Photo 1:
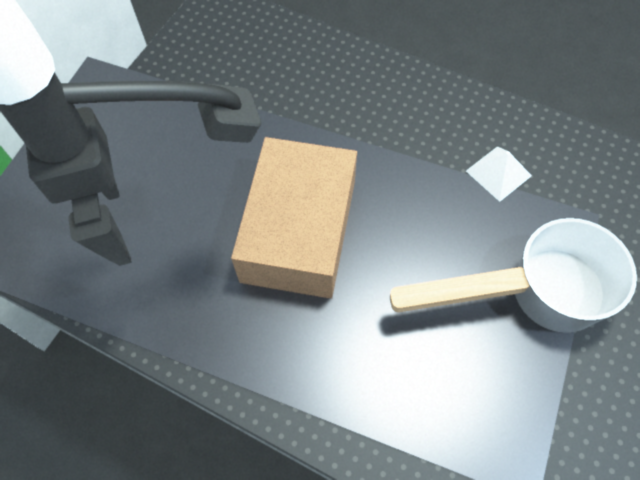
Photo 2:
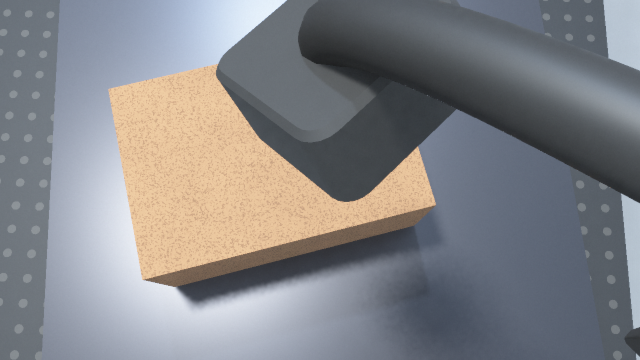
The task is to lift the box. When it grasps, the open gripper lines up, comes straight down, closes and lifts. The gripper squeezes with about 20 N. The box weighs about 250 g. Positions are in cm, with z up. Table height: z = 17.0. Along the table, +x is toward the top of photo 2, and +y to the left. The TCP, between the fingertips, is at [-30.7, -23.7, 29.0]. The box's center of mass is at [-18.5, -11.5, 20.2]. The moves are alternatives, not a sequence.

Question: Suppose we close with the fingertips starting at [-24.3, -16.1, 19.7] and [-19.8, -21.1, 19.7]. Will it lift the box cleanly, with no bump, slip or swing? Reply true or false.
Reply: false

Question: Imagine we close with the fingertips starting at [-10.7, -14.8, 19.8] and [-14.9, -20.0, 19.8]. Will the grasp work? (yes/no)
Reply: no

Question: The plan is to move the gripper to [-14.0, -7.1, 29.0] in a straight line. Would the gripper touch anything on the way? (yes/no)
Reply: no

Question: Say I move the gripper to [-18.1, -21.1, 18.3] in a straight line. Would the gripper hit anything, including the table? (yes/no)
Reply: yes

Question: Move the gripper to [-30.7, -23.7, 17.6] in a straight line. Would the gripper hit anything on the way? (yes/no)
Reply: no
